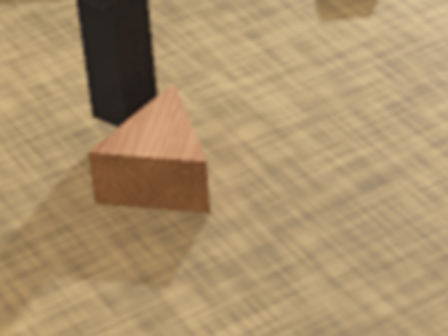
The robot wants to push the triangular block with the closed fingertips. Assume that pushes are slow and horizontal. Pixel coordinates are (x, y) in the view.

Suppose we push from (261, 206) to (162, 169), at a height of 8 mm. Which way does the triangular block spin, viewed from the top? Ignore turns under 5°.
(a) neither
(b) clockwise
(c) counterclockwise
b
